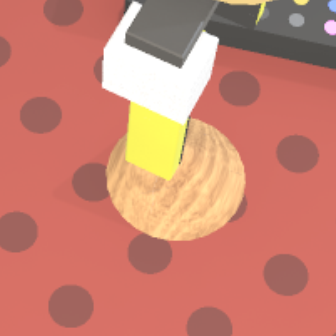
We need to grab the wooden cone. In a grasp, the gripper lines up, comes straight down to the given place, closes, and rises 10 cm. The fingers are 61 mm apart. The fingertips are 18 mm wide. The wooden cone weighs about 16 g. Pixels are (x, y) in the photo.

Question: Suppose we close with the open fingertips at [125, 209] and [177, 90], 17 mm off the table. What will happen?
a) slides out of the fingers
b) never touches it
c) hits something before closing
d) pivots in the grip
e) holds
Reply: a
